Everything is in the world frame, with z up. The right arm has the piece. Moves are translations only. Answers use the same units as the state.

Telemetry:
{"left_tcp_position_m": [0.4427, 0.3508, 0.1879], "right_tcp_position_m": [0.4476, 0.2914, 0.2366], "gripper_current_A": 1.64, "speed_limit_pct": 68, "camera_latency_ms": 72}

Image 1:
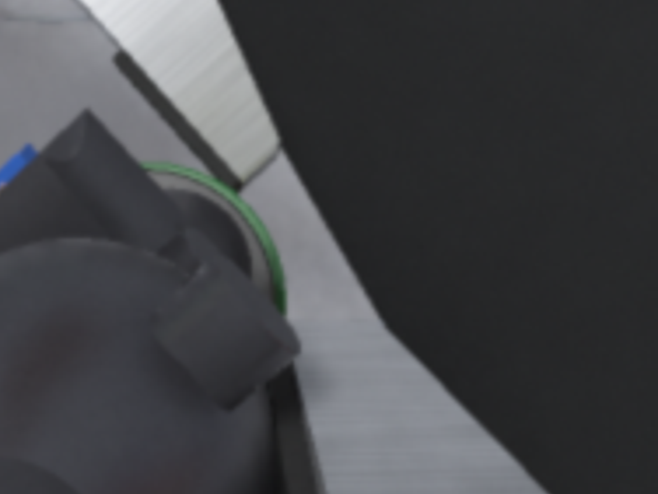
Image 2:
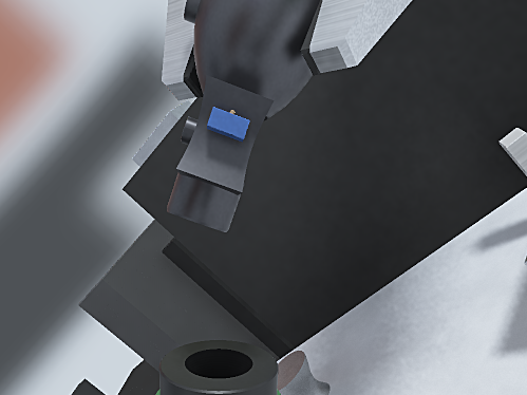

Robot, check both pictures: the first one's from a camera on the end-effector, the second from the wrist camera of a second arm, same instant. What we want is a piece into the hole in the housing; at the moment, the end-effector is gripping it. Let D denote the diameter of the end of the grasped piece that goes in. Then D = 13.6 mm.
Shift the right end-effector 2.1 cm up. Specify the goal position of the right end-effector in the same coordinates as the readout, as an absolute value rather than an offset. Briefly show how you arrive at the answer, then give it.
Now at [0.4476, 0.2914, 0.2366]
Move by [0.0000, 0.0000, 0.0210]
x: 0.4476 + 0.0000 = 0.4476
y: 0.2914 + 0.0000 = 0.2914
z: 0.2366 + 0.0210 = 0.2576
Answer: [0.4476, 0.2914, 0.2576]
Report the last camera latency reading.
72 ms
